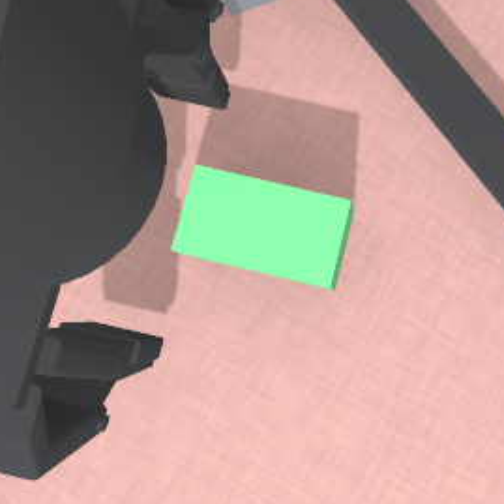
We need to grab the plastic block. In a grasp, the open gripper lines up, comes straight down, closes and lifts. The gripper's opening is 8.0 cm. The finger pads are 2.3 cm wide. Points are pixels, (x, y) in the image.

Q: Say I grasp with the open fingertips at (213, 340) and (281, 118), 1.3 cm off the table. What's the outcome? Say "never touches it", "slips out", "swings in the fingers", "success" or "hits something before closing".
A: success
